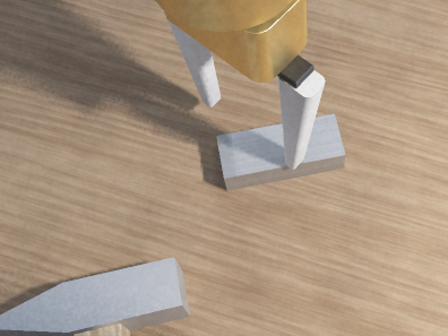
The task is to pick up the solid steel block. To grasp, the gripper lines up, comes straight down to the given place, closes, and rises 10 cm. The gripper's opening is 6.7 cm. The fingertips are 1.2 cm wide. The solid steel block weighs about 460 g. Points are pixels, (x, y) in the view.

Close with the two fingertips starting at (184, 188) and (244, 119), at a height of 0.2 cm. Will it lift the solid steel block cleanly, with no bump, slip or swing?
No
